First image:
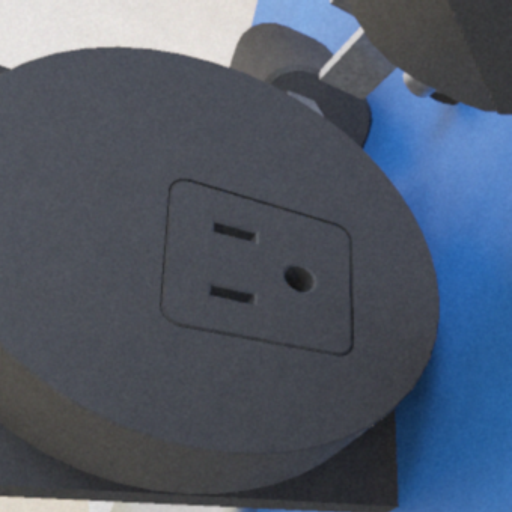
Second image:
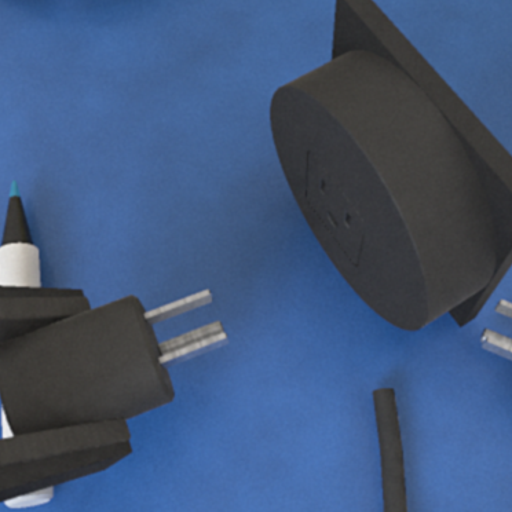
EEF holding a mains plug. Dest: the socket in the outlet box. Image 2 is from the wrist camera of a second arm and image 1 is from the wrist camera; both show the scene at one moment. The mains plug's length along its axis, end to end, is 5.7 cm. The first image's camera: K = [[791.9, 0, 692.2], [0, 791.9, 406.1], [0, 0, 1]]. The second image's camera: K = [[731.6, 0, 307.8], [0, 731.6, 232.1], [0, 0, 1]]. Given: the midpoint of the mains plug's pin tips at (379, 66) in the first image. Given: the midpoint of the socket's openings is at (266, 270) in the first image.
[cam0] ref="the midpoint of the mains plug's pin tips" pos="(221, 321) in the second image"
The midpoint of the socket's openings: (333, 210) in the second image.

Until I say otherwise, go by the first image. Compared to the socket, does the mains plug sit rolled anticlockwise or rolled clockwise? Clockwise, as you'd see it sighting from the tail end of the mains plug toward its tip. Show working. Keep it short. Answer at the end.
Across its tip, its midline runs from (324, 38) to (429, 91)
Matched to the socket, that would run from (324, 40) to (429, 89)
So it's rolled about 2° clockwise
So: Clockwise
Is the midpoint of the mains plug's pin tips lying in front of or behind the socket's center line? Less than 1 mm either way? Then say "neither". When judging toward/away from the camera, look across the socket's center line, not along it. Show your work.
The first image: tip at (379, 66), socket at (266, 270)
The second image: tip at (221, 321), socket at (333, 210)
Let g be the gap along the axis, d the offset away from the first image's camera, and s the offset to the right in the first image
s ≈ -4.9 mm
In the first image it looks 34.6 mm out along the axis: 0.58 g + 0.81 d + 0.02 s = 34.6
In the second image it looks 41.6 mm out along the axis: 0.96 g + 0.02 d + 0.3 s = 41.6
Solving: g = 44.6 mm, d = 10.9 mm
So: Behind
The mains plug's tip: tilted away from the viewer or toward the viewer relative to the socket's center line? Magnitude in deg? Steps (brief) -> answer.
If it were straight, the mains plug would be seen about 50° from end-on
It's seen about 41° from end-on
Its tail end leans 50 - 41 = 9° toward the viewer, so its tip points away from the viewer
So: Away, 9 deg
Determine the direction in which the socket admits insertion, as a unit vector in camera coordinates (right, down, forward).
[-0.70, 0.35, 0.62]
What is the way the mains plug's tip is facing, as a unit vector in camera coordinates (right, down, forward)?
[-0.73, 0.18, 0.66]
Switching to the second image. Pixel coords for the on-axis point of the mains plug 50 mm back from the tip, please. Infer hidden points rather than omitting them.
(40, 391)
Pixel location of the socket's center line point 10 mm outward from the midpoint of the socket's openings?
(304, 227)
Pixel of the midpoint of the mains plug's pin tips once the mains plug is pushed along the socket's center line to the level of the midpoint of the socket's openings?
(355, 241)
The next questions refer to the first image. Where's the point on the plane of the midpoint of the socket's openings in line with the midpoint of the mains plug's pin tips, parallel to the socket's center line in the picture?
(269, 216)
